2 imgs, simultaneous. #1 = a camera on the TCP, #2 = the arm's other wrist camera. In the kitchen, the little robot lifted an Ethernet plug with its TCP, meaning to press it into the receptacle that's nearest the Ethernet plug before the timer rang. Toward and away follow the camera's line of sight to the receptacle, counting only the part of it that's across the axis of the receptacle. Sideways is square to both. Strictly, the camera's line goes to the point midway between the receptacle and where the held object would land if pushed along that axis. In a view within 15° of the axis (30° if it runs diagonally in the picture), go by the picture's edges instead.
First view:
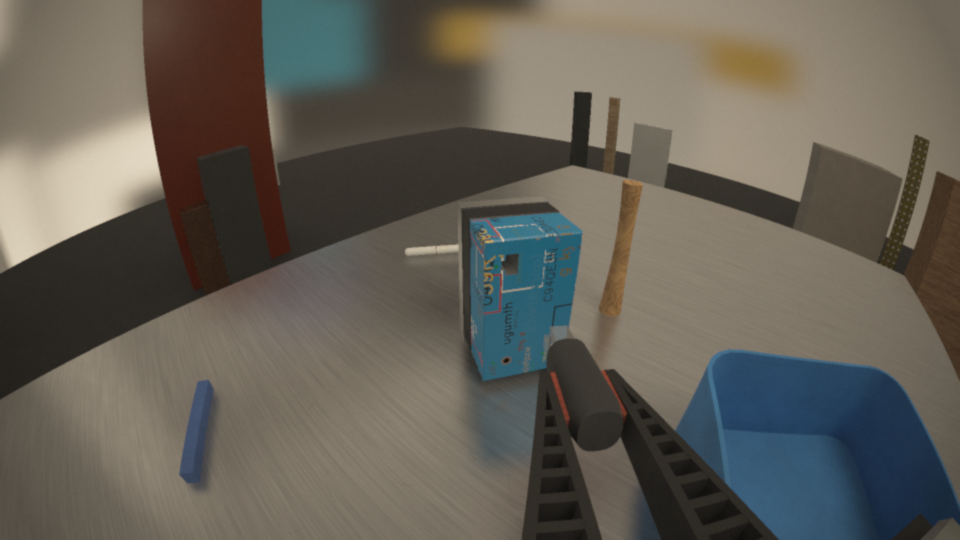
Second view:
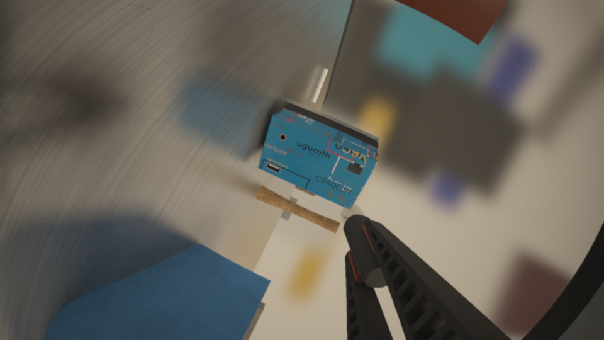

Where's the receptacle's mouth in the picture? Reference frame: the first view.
[511, 264]
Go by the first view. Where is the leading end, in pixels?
[557, 339]
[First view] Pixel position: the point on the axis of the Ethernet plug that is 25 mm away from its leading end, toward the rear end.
[573, 372]
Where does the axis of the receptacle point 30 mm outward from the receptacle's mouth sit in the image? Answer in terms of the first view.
[533, 294]
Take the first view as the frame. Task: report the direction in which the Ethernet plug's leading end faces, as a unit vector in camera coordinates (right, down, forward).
[-0.01, -0.25, 0.97]
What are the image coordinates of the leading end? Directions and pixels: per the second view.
[351, 212]
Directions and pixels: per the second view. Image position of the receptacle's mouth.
[354, 169]
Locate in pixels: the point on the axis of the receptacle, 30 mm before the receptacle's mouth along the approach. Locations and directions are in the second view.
[351, 187]
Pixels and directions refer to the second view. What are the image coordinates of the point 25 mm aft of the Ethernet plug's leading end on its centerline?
[362, 235]
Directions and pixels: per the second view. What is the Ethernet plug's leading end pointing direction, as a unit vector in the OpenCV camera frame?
[-0.05, -0.32, 0.95]
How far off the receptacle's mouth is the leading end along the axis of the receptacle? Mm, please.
64.9 mm
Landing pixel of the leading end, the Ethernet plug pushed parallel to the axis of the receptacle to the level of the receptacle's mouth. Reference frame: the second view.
[358, 165]
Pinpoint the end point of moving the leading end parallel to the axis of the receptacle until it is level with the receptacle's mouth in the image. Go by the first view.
[504, 262]
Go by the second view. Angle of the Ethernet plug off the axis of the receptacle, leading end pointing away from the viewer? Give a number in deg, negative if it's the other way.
+10
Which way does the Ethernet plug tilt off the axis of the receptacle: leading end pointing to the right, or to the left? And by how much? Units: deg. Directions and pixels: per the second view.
18° left
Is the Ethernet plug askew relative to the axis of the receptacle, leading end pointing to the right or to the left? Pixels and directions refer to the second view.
Left
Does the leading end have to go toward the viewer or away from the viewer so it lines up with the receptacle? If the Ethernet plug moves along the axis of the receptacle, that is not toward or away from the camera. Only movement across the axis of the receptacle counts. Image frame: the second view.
Away
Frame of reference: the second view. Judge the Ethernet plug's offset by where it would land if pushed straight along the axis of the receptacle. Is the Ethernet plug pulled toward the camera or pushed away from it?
pulled
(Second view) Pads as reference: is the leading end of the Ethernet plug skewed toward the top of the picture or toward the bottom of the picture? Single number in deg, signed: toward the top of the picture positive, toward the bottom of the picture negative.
0
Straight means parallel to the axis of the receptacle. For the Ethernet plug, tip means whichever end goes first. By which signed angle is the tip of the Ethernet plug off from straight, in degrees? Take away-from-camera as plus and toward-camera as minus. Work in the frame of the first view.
+20°
